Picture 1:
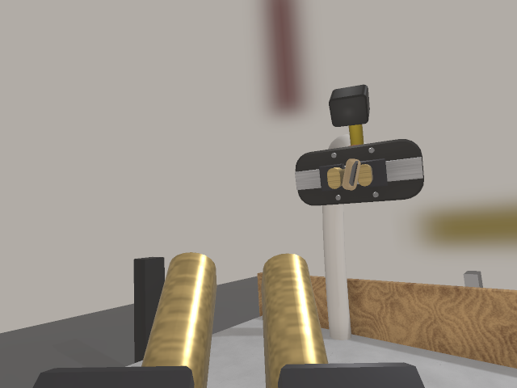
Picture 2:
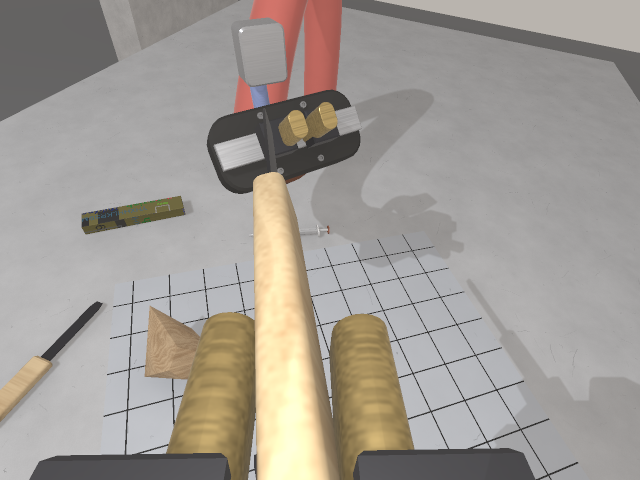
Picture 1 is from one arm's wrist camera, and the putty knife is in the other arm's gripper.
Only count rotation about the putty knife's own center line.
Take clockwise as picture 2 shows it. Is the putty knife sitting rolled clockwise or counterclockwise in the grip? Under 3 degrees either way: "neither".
Counterclockwise
